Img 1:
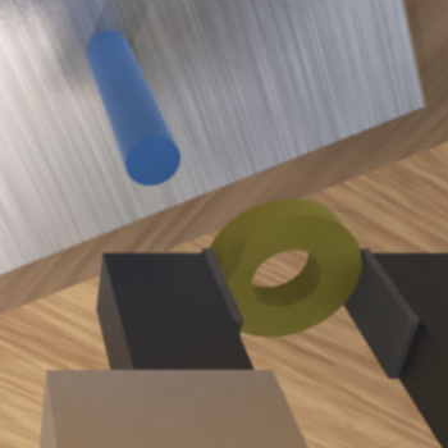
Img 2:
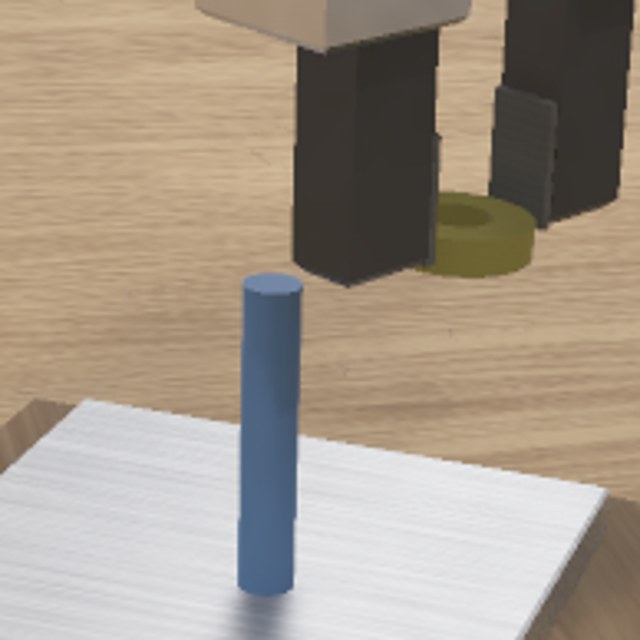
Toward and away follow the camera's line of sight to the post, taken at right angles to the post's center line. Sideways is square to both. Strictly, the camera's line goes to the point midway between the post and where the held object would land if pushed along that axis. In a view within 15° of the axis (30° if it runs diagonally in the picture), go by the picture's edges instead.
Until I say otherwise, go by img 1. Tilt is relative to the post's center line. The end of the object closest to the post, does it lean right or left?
It leans left.
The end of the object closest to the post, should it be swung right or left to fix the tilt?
It should be swung right.
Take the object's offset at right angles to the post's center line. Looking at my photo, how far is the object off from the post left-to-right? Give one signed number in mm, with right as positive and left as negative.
+8.9 mm
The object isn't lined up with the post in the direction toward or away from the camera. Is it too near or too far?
Too far
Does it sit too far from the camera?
Yes.
